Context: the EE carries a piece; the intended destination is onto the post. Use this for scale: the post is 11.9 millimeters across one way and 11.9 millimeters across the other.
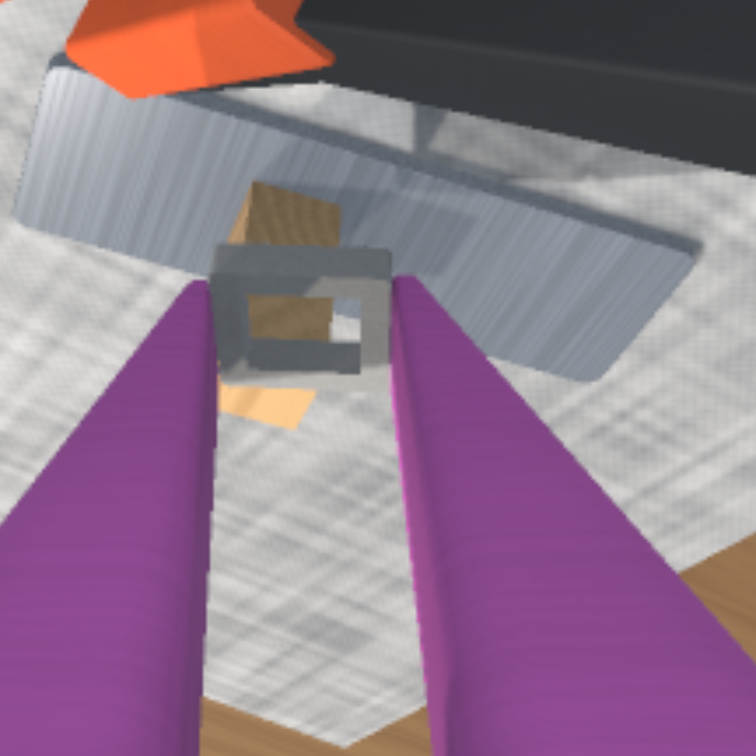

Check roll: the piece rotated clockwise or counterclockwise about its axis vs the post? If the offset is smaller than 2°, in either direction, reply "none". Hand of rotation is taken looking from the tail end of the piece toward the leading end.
counterclockwise
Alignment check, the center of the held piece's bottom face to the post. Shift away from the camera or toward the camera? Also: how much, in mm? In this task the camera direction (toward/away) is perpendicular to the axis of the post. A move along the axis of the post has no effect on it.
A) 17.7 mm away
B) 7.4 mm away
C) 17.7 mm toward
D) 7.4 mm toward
A
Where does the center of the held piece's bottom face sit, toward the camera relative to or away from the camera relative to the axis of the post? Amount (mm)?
toward, 17.7 mm
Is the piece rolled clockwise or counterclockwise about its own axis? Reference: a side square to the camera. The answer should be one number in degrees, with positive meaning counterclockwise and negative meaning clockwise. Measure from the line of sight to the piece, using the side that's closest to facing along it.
+6
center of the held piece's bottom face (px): (304, 302)
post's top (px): (262, 390)
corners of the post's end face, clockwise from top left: (227, 347), (326, 374), (294, 430), (200, 405)
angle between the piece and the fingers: 16°
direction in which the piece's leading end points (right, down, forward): [0.09, -0.77, 0.63]
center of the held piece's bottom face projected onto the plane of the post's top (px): (305, 295)
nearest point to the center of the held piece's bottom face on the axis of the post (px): (261, 397)
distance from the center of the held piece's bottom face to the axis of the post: 18.0 mm
